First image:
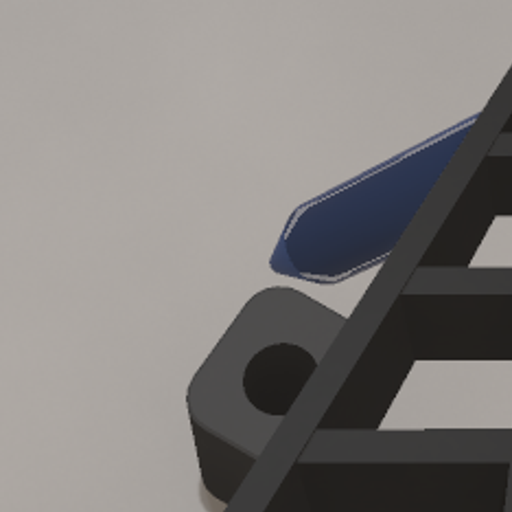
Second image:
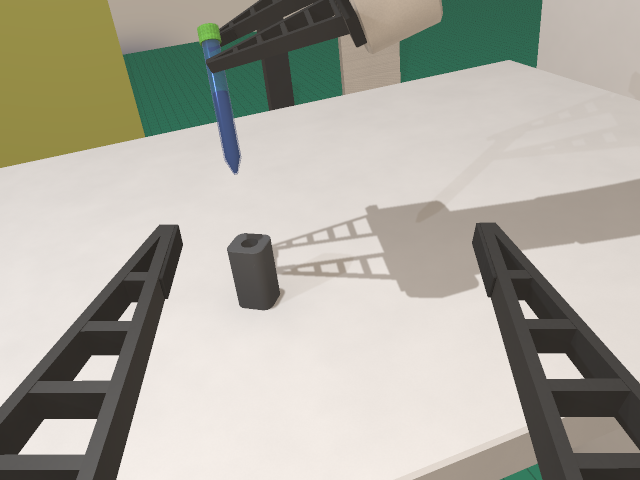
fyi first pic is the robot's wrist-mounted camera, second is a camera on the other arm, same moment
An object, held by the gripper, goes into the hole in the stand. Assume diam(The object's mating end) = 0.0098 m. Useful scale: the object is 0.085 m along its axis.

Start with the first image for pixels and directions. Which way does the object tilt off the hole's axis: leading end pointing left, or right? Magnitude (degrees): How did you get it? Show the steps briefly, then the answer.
Leading end at [278, 263]
20 mm back along its center line: [381, 213]
If it were straight, that would be at [277, 195]
The difference has a component of 104.4 px right
At about 9.64 px/mm, that's 104.4 / 9.64 = 10.8 mm
Its upper end leans asin(10.8 / 20) = 33° that way, so its leading end points left
Final answer: 33° left
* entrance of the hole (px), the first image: [281, 379]
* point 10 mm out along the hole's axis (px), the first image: [281, 357]
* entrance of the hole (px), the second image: [249, 243]
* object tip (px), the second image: [235, 174]
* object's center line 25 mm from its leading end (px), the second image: [227, 130]
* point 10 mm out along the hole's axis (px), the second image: [246, 228]
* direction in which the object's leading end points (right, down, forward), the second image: [0.19, 0.98, -0.04]
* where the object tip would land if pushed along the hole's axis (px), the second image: [249, 243]
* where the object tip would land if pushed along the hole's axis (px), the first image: [280, 378]
